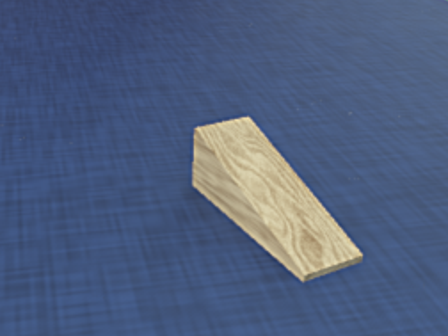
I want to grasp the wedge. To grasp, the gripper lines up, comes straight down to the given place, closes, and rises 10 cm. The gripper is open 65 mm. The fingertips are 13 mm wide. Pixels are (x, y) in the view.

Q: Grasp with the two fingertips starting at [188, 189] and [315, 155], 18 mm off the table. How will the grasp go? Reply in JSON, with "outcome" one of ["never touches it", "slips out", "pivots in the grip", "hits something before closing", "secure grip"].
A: {"outcome": "secure grip"}
